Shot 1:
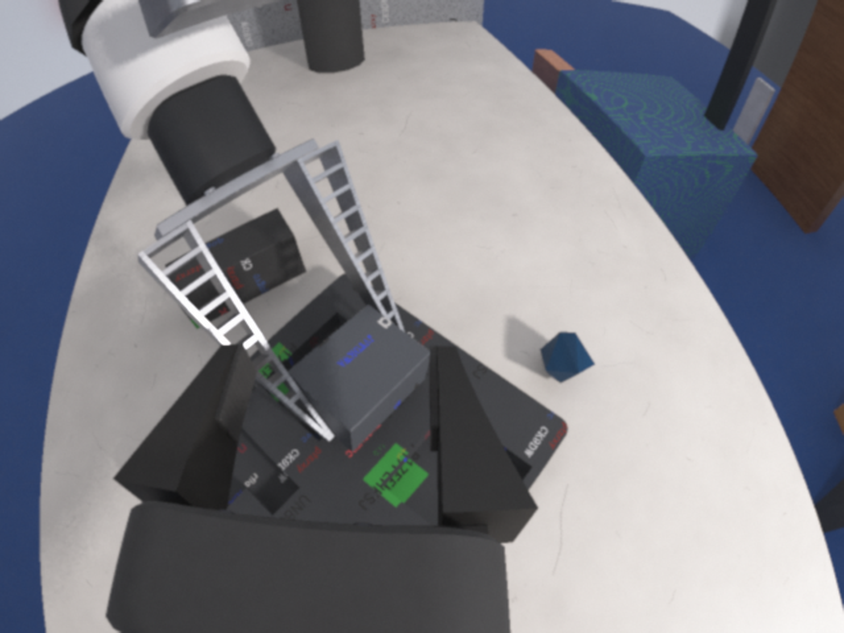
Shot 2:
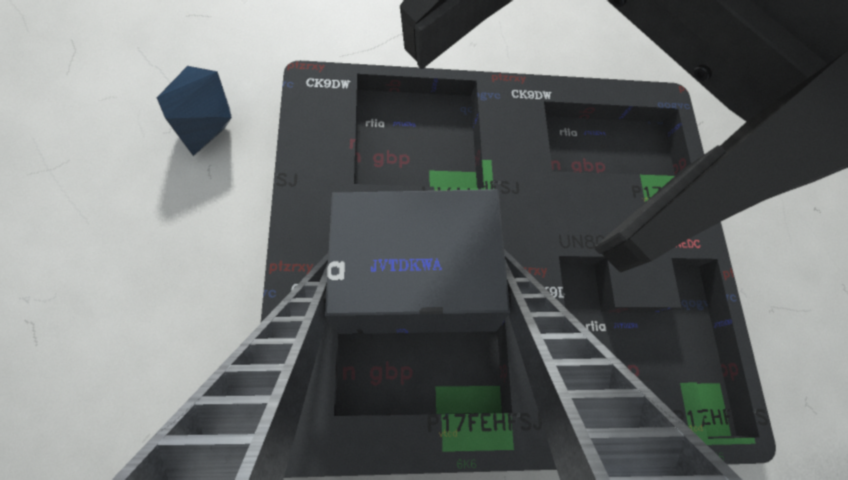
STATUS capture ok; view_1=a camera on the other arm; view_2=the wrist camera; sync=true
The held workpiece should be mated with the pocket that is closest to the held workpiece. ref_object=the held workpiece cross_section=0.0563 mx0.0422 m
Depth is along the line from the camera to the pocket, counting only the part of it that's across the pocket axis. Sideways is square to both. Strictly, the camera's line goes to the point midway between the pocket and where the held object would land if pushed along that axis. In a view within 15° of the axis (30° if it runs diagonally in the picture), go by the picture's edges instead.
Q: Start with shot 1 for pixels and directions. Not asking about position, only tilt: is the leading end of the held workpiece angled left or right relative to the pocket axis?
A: left

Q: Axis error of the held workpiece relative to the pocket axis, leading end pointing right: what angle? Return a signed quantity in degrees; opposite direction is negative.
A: -8

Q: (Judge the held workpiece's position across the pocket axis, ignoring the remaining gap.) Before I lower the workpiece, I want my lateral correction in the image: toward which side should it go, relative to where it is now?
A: The left.

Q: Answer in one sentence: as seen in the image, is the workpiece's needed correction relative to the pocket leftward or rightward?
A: Its needed correction is leftward.

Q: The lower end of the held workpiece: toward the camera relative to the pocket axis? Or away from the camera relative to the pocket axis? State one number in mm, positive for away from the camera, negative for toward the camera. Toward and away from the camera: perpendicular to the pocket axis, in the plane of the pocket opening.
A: -20.1

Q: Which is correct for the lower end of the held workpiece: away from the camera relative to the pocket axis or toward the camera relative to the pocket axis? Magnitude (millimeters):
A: toward, 20.1 mm
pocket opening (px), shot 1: (327, 372)
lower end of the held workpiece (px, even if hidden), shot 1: (360, 389)
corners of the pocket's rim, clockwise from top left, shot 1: (260, 384), (337, 312), (398, 358), (318, 441)
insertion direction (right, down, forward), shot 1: [0.00, 0.55, 0.84]
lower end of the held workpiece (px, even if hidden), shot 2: (416, 276)
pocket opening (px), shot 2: (423, 343)
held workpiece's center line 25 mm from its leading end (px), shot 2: (416, 253)
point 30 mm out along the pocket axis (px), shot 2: (435, 331)
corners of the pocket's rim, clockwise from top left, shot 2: (339, 276), (501, 279), (512, 413), (333, 416)
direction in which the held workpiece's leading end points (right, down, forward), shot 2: [0.01, 0.39, 0.92]
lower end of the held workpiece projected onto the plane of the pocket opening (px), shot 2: (414, 280)
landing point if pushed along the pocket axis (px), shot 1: (361, 394)

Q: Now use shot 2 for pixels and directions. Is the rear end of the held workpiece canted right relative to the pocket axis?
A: no

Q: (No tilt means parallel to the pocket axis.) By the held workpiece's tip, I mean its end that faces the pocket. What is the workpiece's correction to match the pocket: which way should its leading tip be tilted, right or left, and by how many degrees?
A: Left, 7 degrees

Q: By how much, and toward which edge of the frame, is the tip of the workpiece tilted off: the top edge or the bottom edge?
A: 3° toward the bottom edge
